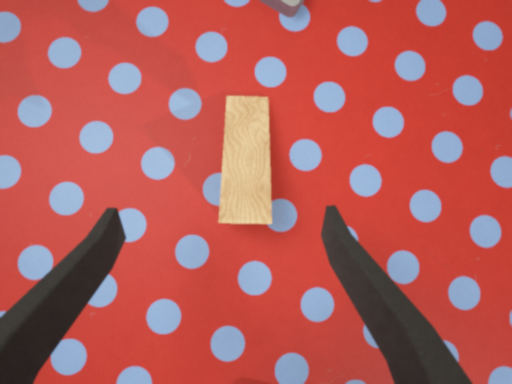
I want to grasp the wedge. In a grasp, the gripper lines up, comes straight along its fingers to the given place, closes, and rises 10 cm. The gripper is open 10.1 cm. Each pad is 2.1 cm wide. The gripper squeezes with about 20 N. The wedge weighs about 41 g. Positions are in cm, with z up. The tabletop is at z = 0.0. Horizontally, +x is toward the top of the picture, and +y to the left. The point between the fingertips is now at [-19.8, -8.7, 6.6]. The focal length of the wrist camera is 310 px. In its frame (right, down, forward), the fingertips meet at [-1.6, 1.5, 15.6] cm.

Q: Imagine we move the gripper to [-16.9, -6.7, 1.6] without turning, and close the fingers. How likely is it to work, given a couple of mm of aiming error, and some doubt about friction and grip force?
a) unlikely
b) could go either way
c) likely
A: c
